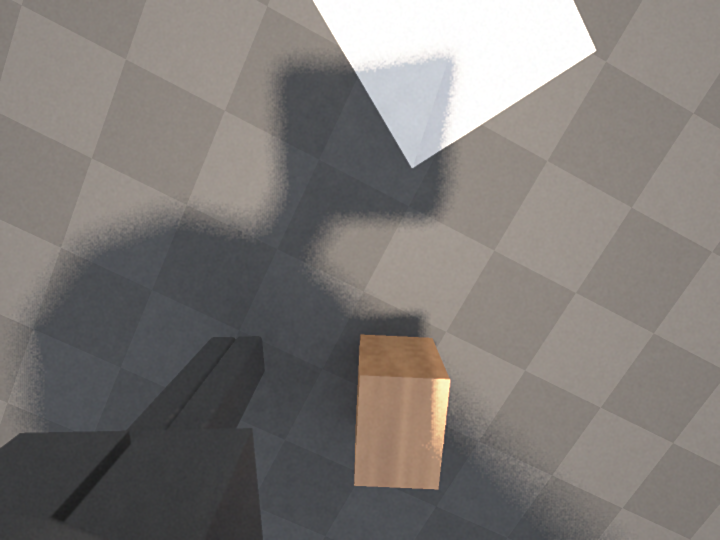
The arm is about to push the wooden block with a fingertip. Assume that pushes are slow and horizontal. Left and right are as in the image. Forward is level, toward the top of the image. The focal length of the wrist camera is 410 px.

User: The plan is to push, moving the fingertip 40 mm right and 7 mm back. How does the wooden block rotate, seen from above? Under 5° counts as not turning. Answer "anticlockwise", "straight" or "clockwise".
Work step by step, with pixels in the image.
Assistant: The push goes from (239, 353) to (377, 375).
In the image, it goes mostly right.
The center of mass is at (396, 405). Projected to the push's height, it's at (395, 397).
The push's line passes above the center of mass.
Pushing right, above the center of mass, turns it clockwise.
Answer: clockwise

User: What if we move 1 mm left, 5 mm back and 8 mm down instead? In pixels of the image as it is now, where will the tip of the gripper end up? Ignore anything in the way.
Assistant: (244, 358)
